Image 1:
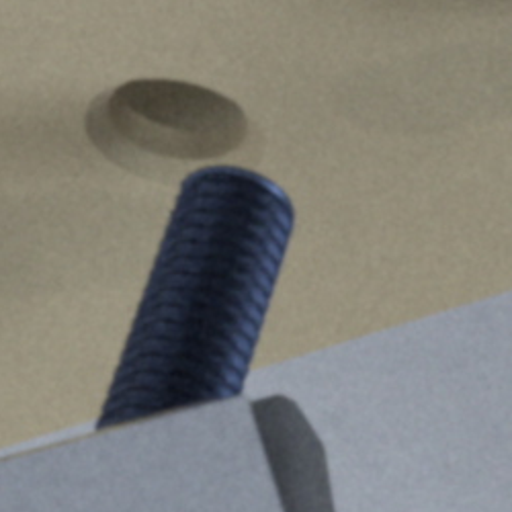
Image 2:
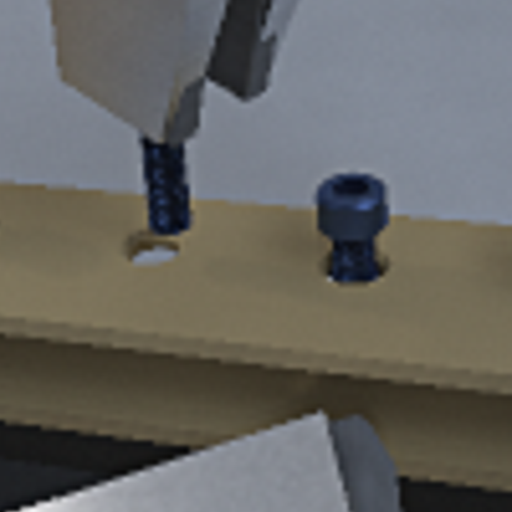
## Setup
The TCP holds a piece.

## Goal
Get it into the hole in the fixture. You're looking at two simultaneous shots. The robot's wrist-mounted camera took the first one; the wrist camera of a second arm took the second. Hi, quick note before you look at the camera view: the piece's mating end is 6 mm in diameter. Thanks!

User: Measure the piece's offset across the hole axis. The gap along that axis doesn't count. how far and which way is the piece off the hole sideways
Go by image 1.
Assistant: 4 mm right

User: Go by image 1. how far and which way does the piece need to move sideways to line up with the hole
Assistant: 4 mm left

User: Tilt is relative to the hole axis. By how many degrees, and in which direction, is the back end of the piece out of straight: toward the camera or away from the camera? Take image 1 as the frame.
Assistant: 3.6°, toward the camera

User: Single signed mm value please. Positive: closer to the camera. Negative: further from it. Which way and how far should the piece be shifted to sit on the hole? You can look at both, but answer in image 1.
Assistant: -2

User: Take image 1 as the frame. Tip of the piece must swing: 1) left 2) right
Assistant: 1

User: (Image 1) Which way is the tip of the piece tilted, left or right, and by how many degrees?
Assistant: Right, 6.4 degrees
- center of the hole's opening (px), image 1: x=173, y=134
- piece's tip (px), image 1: x=238, y=201
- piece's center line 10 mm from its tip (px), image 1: x=184, y=363
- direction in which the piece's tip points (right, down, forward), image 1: [0.35, -0.72, 0.60]
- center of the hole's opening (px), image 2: x=152, y=245
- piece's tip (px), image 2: x=170, y=227
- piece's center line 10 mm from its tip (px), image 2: x=164, y=158
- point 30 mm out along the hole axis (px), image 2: x=124, y=47
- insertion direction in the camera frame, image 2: [0.10, 0.80, 0.59]
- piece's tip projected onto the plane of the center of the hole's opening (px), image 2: x=174, y=254
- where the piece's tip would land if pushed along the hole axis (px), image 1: x=251, y=128

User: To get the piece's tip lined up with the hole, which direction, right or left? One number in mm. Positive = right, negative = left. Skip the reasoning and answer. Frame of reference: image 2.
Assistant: -3

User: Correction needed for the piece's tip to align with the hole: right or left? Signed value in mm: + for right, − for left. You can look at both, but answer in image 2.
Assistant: -3
